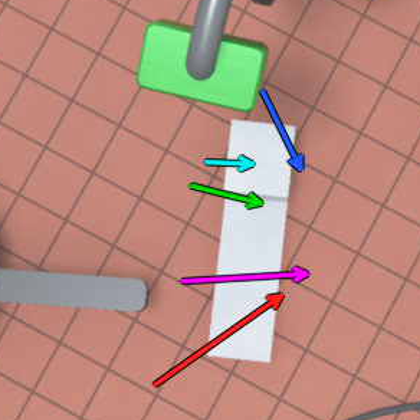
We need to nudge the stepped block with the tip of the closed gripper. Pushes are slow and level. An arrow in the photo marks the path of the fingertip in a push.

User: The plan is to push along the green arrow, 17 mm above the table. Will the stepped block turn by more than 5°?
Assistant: Yes
